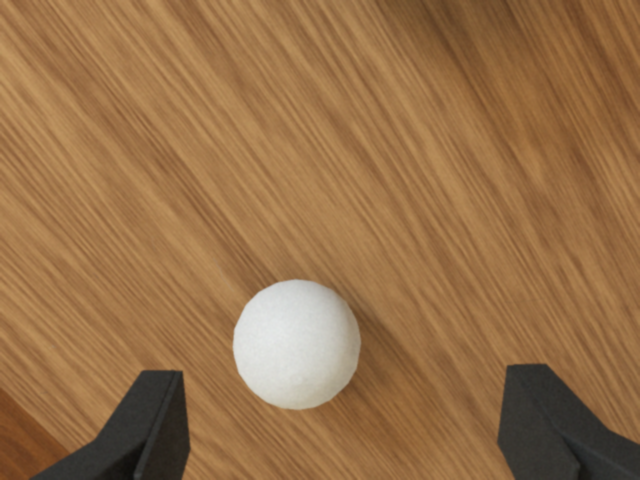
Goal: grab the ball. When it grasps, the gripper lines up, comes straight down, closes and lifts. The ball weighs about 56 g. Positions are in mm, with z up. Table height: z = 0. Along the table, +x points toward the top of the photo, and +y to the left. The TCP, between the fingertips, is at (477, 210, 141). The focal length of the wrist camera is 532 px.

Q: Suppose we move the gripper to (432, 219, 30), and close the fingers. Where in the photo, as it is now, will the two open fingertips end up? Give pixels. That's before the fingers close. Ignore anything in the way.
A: (227, 337) and (382, 335)

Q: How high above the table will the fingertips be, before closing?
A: 30 mm

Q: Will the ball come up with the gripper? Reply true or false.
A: true

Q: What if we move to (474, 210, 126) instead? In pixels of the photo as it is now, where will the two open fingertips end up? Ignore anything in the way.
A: (201, 381) and (478, 376)

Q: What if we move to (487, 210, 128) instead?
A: (195, 337) and (486, 333)

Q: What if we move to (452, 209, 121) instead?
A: (212, 439) and (466, 434)

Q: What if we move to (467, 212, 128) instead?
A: (192, 414) and (470, 409)
